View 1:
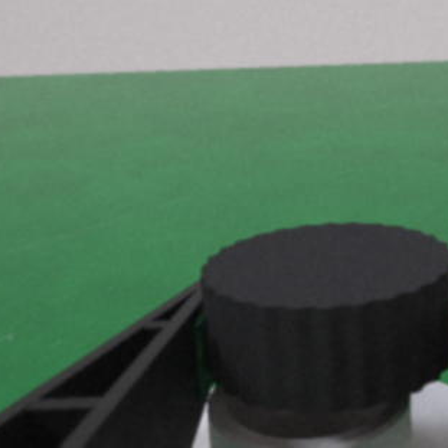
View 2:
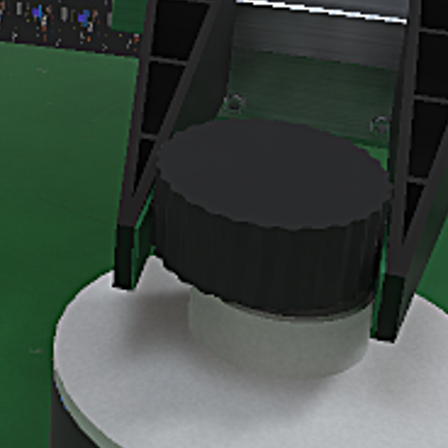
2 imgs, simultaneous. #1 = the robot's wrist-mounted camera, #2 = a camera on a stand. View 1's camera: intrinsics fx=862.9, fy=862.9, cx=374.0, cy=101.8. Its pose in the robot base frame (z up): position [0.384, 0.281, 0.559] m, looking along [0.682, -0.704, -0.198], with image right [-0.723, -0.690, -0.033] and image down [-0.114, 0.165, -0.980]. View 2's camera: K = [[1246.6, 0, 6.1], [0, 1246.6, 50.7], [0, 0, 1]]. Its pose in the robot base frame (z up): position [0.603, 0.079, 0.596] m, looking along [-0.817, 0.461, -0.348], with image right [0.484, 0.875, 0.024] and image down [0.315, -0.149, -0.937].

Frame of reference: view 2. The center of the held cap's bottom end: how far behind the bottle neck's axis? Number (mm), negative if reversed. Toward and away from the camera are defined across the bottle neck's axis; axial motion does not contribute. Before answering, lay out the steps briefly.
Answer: View 2: leading end at (263, 245), bottle neck at (283, 270)
View 1: leading end at (333, 350), bottle neck at (309, 391)
Let g be the gap along the axis, d the offset away from view 2's camera, and s the offset to the right in view 2
s ≈ -3.6 mm
In view 2 it looks 3.3 mm out along the axis: 0.87 g + 0.49 d = 3.3
In view 1 it looks 5.4 mm out along the axis: 0.87 g - 0.49 d + 0.02 s = 5.4
Solving: g = 5.0 mm, d = -2.2 mm
Answer: -2.2
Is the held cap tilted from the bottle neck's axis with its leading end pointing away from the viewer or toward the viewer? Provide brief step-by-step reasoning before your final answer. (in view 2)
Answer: Leading end at (263, 245)
10 mm back along its center line: (269, 190)
If it were straight, that would be at (269, 189)
The difference has a component of 1.3 px toward the viewer
At about 2.78 px/mm, that's 1.3 / 2.78 = 0.5 mm
Its top leans asin(0.5 / 10) = 3° that way, so its leading end points away from the viewer
Answer: away
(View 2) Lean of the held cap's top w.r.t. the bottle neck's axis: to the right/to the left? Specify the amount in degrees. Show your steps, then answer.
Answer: Leading end at (263, 245)
10 mm back along its center line: (269, 190)
If it were straight, that would be at (269, 189)
The difference has a component of 0.7 px to the right
At about 6.52 px/mm, that's 0.7 / 6.52 = 0.1 mm
Its top leans asin(0.1 / 10) = 1° that way, so its leading end points to the left
Answer: 1° right
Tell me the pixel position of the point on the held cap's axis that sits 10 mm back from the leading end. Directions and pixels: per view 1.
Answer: (329, 284)
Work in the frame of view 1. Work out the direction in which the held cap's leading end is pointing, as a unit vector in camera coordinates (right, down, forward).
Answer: [0.05, 0.99, 0.15]
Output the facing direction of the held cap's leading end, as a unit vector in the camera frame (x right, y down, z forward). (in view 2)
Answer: [-0.02, 0.92, 0.39]
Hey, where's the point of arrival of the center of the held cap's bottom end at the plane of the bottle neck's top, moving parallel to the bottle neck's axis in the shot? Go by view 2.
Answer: (260, 273)
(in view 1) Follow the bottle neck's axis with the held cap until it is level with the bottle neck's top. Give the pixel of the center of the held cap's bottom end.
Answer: (334, 382)
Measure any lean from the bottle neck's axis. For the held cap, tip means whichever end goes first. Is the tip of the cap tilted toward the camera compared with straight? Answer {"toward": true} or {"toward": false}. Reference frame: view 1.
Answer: {"toward": true}
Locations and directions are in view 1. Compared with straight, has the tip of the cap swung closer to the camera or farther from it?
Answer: closer
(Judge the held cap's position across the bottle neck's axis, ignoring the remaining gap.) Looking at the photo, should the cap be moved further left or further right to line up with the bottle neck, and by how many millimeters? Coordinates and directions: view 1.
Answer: Further left, 3.7 mm
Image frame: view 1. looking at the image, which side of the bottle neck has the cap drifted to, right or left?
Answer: right
